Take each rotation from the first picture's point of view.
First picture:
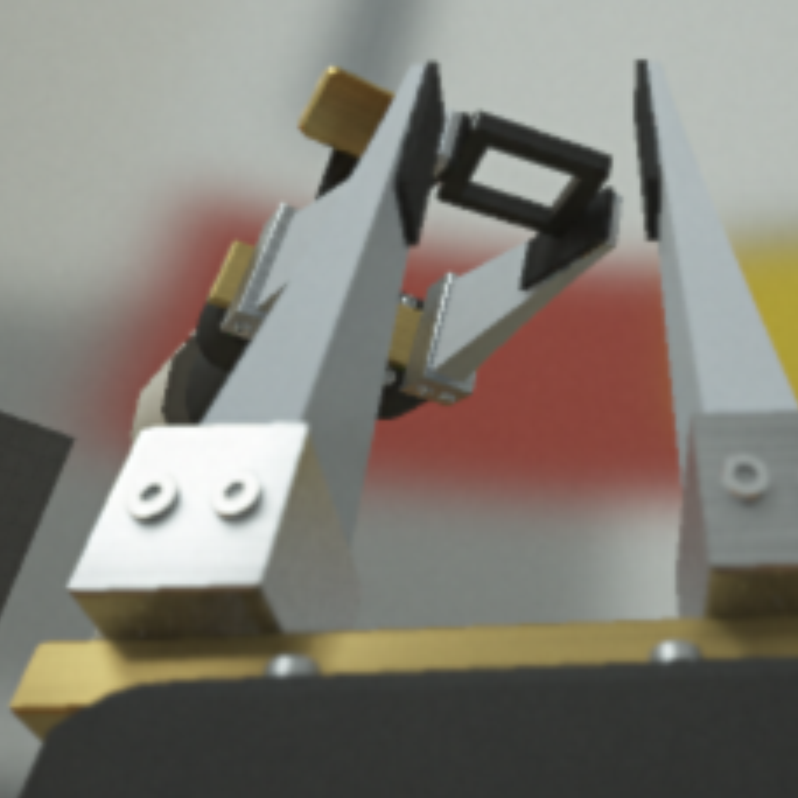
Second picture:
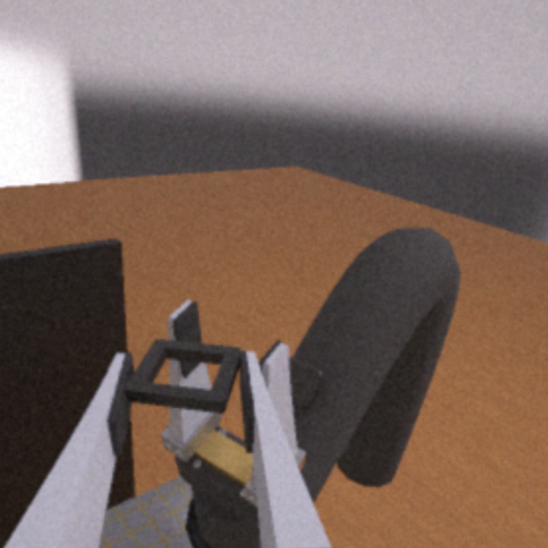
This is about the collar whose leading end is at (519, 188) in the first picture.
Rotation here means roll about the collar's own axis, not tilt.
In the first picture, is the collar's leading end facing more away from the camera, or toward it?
toward
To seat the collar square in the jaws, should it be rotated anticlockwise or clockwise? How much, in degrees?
clockwise, 13.1 degrees
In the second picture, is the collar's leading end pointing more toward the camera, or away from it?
away
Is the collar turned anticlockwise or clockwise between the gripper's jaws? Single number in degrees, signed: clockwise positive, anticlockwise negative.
-13.1
